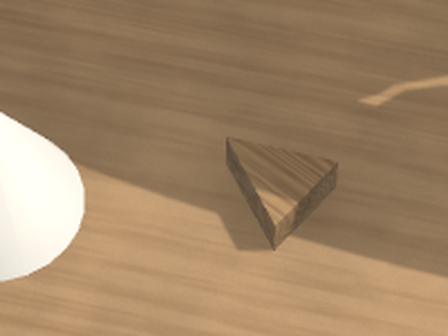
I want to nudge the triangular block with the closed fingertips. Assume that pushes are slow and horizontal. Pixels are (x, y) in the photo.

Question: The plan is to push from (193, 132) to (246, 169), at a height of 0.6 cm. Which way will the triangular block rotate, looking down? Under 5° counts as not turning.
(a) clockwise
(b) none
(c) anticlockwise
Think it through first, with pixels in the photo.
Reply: In the photo, it goes mostly right.
The center of mass is at (279, 187). Projected to the push's height, it's at (278, 192).
The push's line passes through the center of mass.
Pushing right, through the center of mass, slides it with almost no turn.
Answer: b
